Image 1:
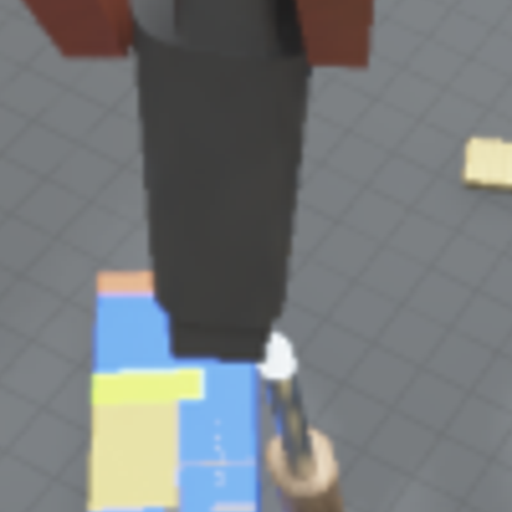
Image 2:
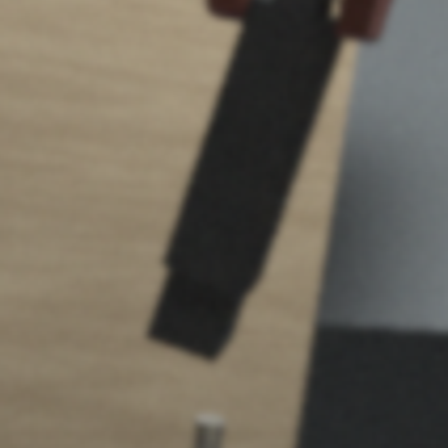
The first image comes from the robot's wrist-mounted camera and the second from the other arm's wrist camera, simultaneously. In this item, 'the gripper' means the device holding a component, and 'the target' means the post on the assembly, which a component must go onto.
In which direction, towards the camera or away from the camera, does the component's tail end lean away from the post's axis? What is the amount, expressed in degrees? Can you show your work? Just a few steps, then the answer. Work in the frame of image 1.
If it were straight, the component would be seen about 38° from end-on
It's seen about 30° from end-on
Its tail end leans 38 - 30 = 8° towards the camera, so its leading end points away from the camera
=> towards, 8°
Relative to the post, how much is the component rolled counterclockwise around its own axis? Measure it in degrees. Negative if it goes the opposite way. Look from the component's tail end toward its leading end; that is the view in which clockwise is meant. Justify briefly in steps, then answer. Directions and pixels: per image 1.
Across its leading end, its midline runs from (168, 307) to (267, 314)
Matched to the post, that would run from (169, 316) to (266, 305)
So it's rolled about 12° clockwise
=> -12
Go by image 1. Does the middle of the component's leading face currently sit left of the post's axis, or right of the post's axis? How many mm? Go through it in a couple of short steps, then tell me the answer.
Leading end at (218, 310), post at (274, 356)
Gap along the axis ≈ 11.1 mm
Pushed straight on, it lands at (236, 368)
Its miss has a component of 39.9 px left
Scale that way ≈ 8.56 px/mm
Offset = 39.9 / 8.56 = 4.7 mm
=> left, 4.7 mm
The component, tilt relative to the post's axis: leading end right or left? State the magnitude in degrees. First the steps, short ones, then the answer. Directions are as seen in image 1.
Leading end at (218, 310)
30 mm back along its center line: (221, 134)
If it were straight, that would be at (153, 99)
The difference has a component of 56.8 px right
At about 11.69 px/mm, that's 56.8 / 11.69 = 4.9 mm
Its tail end leans asin(4.9 / 30) = 9° that way, so its leading end points left
=> left, 9°
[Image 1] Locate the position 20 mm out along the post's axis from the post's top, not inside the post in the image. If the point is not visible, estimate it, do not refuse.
(246, 245)
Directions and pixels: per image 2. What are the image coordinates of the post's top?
(210, 419)
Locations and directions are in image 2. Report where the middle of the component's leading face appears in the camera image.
(189, 339)
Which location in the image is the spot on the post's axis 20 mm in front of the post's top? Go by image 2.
(231, 281)
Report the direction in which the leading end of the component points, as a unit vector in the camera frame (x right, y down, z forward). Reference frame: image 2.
[-0.34, 0.91, 0.22]
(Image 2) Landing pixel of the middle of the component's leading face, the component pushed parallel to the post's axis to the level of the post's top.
(177, 416)
